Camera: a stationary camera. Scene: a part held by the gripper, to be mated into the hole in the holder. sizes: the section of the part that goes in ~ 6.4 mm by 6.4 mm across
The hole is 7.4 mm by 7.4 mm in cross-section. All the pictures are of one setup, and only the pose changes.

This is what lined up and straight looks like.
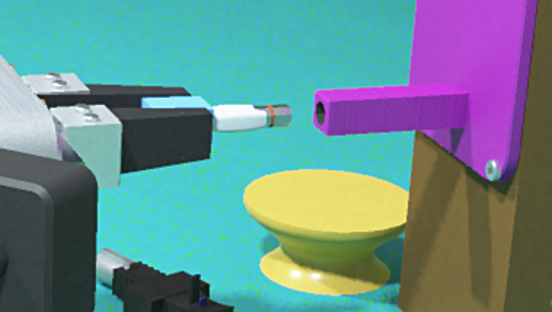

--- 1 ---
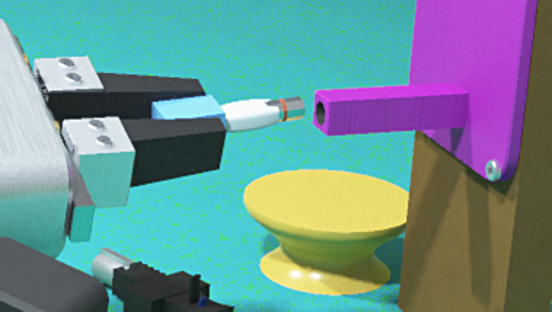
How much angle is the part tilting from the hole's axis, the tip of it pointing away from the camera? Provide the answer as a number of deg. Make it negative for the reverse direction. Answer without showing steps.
-2
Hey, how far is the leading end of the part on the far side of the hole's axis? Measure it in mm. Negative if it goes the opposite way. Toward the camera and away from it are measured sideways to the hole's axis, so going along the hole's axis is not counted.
-9.8
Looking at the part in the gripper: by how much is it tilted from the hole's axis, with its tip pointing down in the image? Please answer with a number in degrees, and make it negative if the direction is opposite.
-5
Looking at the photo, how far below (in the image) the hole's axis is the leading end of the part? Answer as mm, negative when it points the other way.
-2.2

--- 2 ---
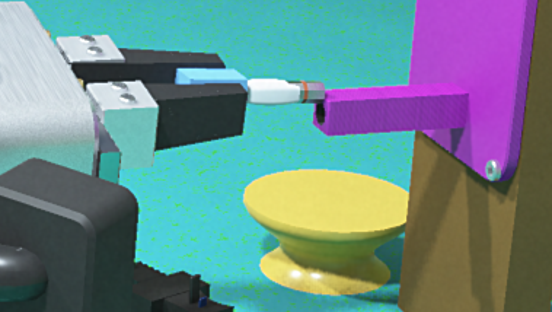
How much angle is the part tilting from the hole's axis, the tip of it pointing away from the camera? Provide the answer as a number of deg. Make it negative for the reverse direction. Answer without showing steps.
-1
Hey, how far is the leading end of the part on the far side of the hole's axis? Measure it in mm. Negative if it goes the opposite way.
-2.3
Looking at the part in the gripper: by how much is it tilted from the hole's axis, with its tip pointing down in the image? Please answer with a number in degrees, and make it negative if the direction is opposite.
3
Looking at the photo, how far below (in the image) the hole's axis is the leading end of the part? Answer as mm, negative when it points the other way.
-6.5

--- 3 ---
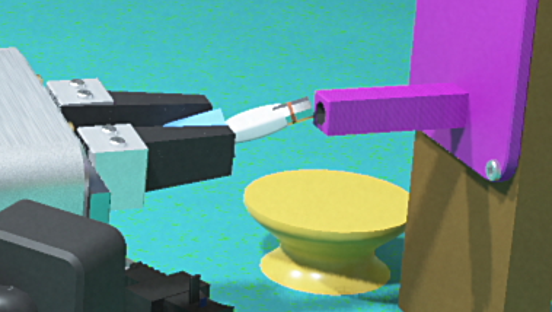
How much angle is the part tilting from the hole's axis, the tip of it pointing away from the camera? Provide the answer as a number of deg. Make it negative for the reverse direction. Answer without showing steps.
-20
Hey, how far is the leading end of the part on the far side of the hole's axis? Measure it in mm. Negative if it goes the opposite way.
1.5
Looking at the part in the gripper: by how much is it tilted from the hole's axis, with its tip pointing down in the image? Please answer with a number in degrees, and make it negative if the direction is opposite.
-14
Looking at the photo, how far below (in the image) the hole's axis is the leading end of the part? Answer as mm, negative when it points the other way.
-2.2

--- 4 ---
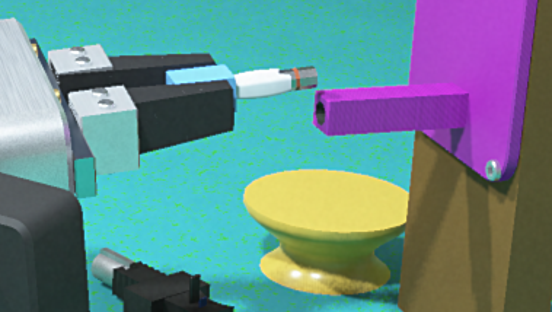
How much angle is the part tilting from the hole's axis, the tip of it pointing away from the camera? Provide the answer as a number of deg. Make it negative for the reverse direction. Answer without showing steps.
-7
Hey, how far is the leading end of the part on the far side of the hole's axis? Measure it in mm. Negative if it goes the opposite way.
-2.1
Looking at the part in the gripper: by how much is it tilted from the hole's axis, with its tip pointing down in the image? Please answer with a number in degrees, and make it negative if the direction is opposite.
-4
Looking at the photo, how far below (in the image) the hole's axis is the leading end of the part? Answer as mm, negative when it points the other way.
-11.4

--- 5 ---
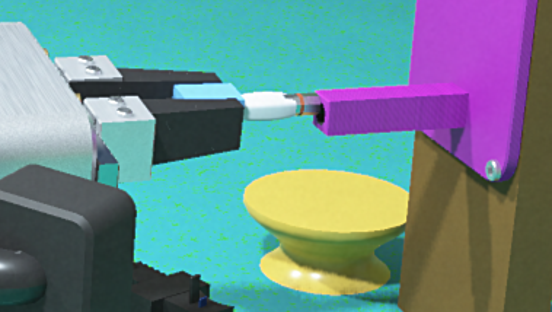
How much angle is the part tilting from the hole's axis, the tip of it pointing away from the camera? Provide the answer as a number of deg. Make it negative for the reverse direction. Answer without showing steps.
0
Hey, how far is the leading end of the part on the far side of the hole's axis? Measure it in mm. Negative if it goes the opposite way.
1.8
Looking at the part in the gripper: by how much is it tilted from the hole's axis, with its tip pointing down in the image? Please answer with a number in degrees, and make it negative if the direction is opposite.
0
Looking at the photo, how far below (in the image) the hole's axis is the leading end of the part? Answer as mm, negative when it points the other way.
-3.1

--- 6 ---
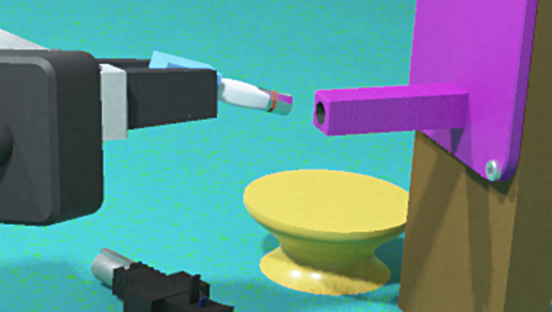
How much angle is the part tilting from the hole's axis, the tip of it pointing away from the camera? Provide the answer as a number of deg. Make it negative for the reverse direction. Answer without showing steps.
4
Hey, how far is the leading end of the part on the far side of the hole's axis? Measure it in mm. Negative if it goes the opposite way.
3.3
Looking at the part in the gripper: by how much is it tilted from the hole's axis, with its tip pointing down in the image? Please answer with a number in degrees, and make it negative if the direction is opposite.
15
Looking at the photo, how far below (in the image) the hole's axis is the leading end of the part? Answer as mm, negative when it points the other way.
-3.0
